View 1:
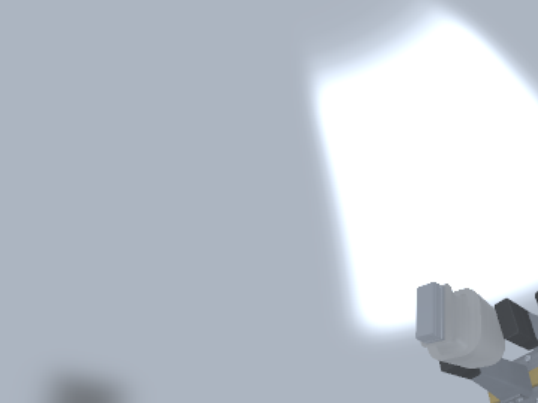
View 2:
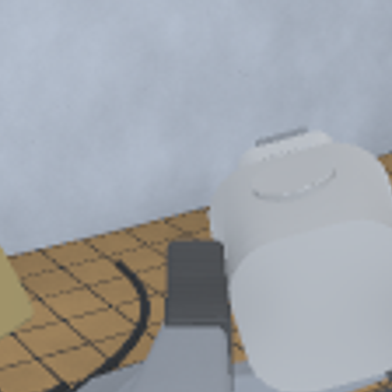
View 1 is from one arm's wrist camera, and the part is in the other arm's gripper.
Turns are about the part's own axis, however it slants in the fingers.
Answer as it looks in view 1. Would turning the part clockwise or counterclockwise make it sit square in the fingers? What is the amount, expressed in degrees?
counterclockwise, 14°

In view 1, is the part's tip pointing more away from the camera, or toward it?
toward

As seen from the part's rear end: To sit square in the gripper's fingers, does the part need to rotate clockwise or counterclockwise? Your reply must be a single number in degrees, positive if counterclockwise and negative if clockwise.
-14

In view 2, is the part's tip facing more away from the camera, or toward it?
away

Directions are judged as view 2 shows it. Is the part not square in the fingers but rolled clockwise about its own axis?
no
